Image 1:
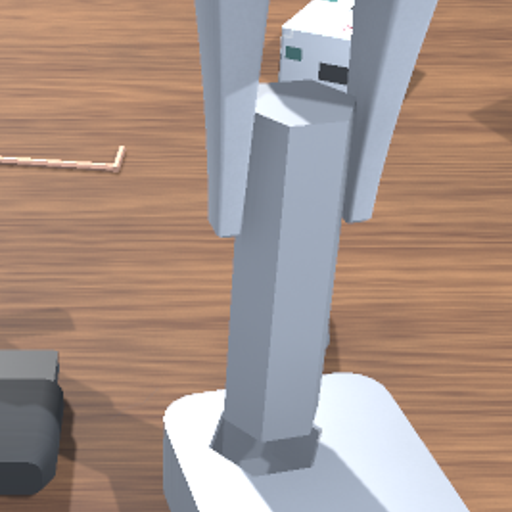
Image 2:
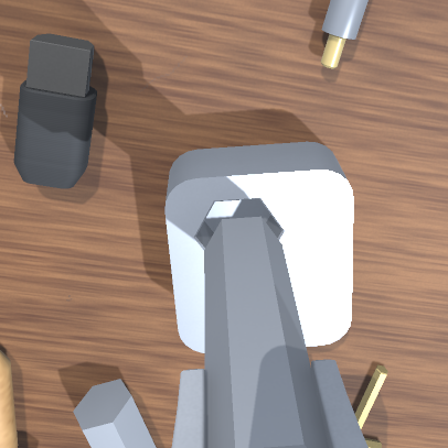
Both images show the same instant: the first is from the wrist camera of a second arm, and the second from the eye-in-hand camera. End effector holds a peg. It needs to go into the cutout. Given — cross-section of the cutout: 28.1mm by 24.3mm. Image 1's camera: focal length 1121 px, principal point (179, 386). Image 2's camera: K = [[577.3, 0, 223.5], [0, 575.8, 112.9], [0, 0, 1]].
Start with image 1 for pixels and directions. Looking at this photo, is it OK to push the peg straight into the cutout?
Yes. It's lined up and straight, so guide it straight in.
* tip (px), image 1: (271, 411)
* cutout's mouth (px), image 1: (266, 438)
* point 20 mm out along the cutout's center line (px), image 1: (272, 372)
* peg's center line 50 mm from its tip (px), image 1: (288, 229)
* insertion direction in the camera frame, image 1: [-0.02, 0.79, 0.61]
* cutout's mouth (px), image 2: (239, 234)
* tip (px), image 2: (243, 247)
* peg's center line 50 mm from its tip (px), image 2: (257, 369)
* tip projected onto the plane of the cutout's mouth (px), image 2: (241, 233)
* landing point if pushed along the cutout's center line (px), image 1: (269, 436)

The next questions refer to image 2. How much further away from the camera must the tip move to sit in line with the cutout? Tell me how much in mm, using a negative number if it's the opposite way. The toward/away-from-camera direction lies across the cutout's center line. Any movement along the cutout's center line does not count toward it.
0.3
